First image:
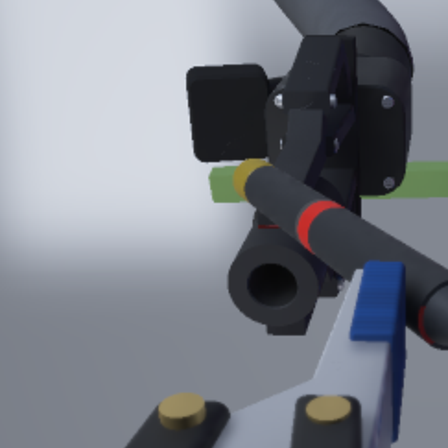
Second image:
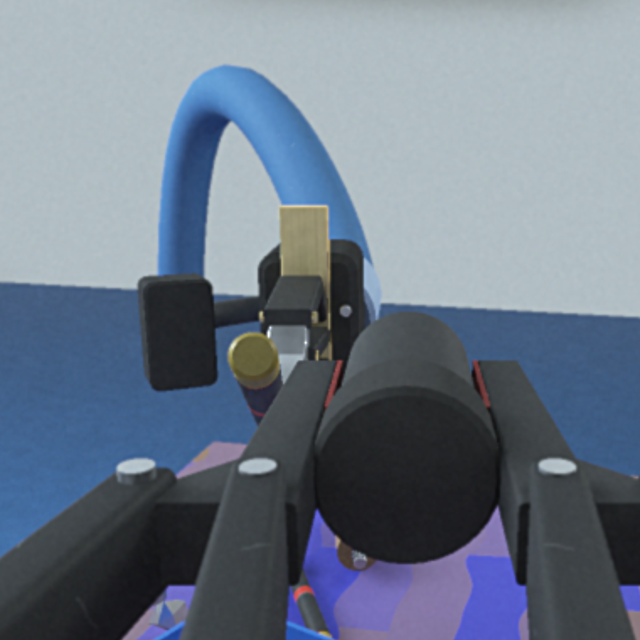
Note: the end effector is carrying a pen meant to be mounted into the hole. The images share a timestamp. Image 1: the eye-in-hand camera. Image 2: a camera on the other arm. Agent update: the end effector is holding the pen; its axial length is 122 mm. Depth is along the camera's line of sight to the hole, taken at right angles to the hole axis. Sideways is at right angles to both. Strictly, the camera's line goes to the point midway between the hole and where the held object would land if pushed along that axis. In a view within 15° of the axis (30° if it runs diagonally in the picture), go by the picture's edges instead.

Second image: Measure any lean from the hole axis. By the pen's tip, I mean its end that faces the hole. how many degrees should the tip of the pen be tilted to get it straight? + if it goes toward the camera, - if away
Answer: -28°
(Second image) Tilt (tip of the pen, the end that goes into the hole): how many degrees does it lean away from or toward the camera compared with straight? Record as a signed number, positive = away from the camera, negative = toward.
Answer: -28°
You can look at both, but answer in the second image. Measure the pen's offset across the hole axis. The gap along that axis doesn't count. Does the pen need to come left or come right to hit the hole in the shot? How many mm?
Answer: Right, 31.9 mm
